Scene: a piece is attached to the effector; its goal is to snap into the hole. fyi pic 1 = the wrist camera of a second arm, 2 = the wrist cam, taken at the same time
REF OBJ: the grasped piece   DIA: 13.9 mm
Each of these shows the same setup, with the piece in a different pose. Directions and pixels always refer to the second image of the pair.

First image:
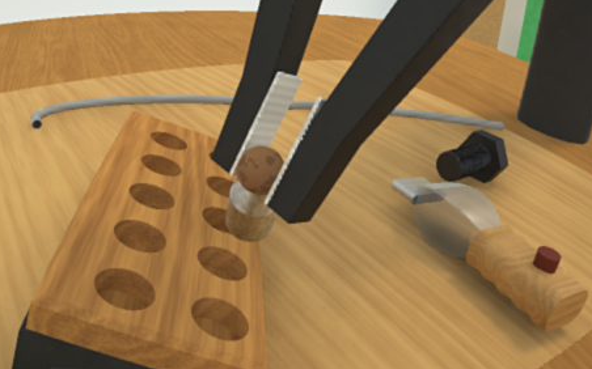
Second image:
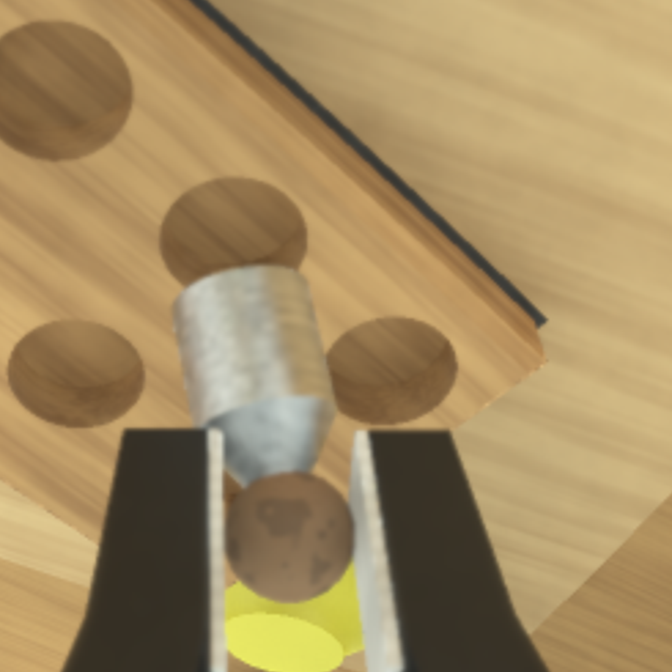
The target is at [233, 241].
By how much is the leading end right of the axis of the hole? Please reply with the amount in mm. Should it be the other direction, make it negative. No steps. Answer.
0.4

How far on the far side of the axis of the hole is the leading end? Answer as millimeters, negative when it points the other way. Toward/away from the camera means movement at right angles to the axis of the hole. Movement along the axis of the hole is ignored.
-3.3

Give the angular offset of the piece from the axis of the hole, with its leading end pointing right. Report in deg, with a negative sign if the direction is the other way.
-9

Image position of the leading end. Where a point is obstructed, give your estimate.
[239, 294]

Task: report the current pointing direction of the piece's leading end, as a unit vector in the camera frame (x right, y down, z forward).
[-0.18, -0.91, 0.37]

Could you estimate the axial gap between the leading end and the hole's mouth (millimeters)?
14.9

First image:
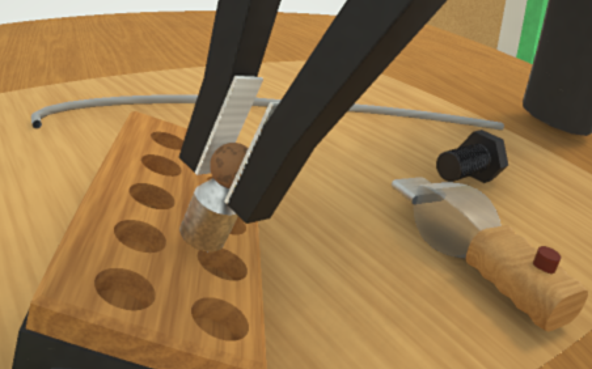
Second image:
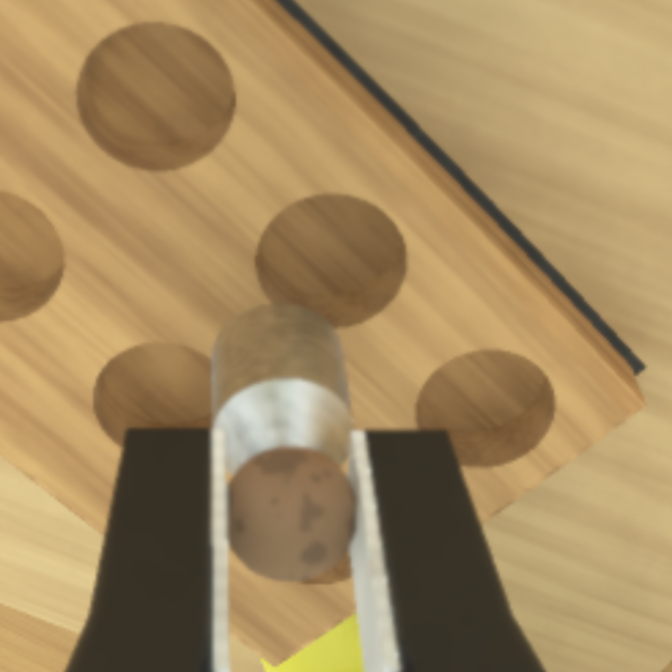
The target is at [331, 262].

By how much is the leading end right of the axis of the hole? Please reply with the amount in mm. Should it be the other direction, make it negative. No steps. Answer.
-5.9

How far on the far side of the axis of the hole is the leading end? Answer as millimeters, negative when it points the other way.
7.3

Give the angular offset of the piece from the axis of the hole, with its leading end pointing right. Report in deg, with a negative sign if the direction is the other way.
-3

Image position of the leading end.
[277, 356]

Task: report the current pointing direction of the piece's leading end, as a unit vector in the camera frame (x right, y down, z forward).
[-0.01, -0.57, 0.82]

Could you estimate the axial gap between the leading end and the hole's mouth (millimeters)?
7.2

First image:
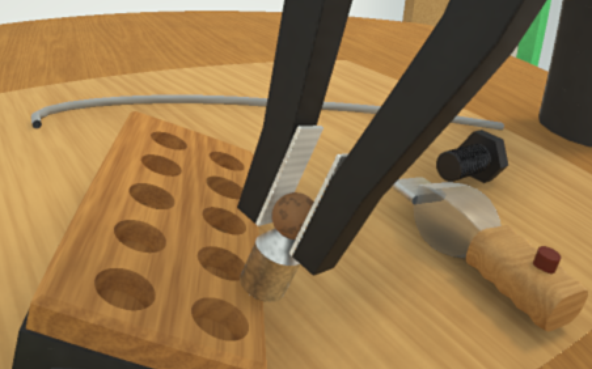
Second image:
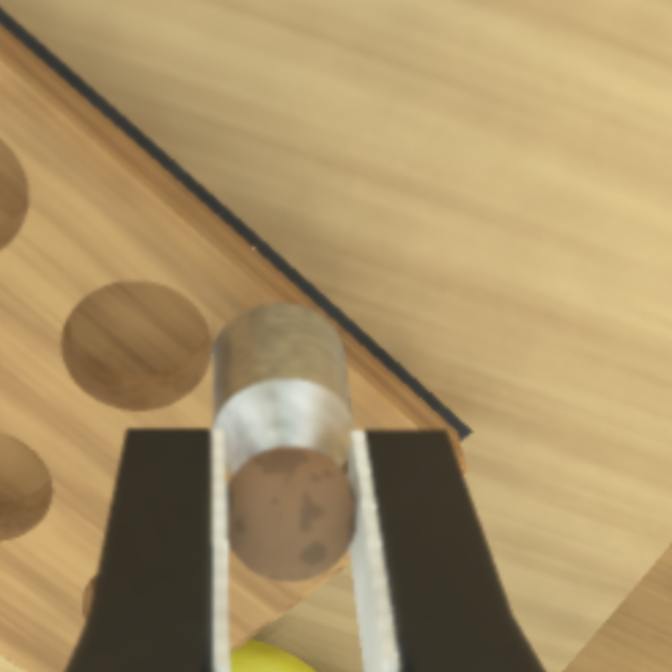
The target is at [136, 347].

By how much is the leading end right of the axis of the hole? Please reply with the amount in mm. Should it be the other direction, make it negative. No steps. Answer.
15.0

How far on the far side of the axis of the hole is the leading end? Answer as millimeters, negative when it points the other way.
-0.6

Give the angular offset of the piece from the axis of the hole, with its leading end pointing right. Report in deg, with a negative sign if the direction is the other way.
0

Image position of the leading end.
[277, 356]

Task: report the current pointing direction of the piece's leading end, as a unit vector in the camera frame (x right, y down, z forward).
[-0.01, -0.57, 0.82]

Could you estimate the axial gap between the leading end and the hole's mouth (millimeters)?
3.1
